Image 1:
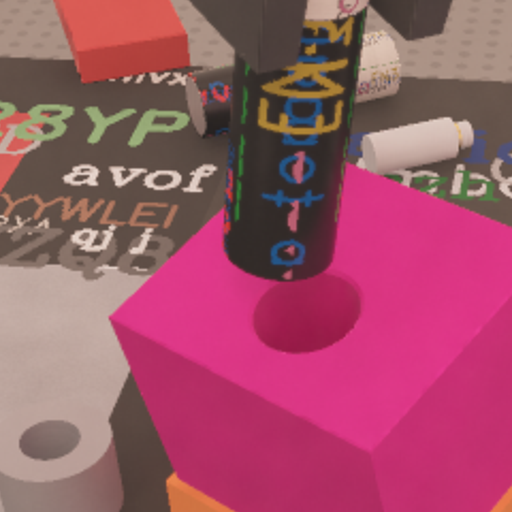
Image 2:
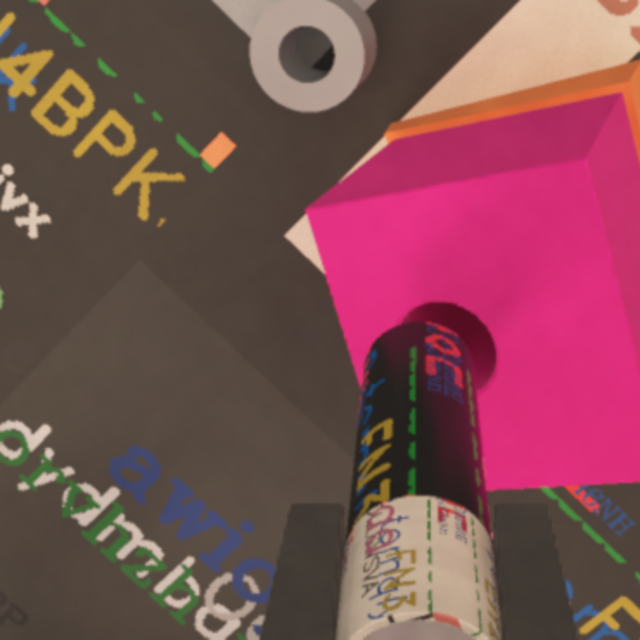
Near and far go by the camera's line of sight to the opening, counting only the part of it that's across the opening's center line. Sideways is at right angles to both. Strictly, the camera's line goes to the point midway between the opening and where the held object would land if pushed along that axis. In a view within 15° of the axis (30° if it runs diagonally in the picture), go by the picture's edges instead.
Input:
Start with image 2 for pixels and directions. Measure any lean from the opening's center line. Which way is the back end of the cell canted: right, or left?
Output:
It's canted right.

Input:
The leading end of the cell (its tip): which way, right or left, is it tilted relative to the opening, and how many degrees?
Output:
Left, 17°

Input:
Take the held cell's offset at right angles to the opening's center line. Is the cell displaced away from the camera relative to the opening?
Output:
No

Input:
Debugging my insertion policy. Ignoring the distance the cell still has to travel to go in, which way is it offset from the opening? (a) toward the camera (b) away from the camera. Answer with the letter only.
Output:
a

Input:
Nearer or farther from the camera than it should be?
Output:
nearer

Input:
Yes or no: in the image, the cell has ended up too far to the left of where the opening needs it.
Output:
Yes

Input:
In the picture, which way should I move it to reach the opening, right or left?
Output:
right
